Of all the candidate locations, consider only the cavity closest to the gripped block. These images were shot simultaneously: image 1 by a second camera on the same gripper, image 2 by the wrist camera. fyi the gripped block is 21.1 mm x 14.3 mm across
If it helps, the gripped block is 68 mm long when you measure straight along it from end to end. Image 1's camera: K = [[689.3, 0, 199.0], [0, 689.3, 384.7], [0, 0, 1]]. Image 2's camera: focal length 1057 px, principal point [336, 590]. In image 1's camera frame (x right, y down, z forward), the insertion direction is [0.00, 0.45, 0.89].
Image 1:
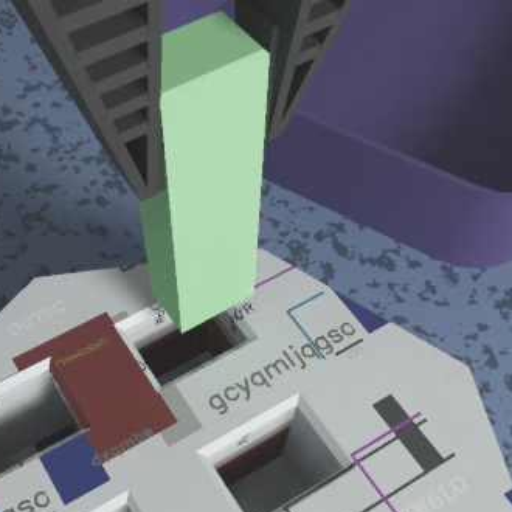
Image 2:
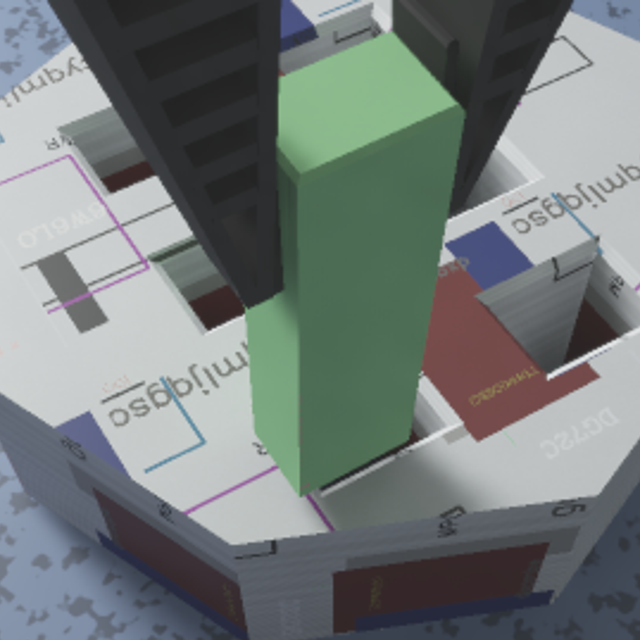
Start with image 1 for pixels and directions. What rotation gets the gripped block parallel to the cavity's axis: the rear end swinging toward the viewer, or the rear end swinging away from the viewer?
Toward
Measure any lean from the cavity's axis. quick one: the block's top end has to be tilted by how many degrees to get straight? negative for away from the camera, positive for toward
+3°
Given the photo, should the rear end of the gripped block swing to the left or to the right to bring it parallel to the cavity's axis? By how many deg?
2 deg right
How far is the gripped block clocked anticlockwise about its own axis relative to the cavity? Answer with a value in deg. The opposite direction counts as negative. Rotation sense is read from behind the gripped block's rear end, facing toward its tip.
1
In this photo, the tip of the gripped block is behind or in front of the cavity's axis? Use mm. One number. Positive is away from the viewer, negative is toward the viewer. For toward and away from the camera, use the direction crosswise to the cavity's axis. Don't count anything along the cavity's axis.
7.9
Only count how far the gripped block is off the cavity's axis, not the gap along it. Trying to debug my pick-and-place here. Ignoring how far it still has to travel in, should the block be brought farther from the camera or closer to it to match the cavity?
Closer
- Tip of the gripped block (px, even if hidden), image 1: [202, 295]
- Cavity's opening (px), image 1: [185, 331]
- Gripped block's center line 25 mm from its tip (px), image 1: [200, 227]
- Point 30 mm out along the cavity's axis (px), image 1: [183, 258]
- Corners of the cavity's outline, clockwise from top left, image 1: [123, 326], [209, 283], [248, 336], [160, 383]
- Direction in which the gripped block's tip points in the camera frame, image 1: [0.03, 0.49, 0.87]
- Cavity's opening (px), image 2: [356, 414]
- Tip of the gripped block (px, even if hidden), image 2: [331, 438]
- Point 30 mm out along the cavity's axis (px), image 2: [360, 291]
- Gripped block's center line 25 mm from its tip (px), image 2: [335, 345]
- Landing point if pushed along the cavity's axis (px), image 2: [331, 452]
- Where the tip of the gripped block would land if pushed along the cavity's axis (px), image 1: [202, 304]
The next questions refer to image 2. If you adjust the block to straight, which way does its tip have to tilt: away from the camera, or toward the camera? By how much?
Toward the camera, 3 degrees
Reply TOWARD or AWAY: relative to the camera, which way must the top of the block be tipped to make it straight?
AWAY
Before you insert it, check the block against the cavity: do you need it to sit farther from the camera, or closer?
Farther
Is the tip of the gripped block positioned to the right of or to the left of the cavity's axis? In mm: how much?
4.2 mm left
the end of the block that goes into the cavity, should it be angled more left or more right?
right
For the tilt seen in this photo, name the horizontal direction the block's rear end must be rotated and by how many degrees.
Left, 2°
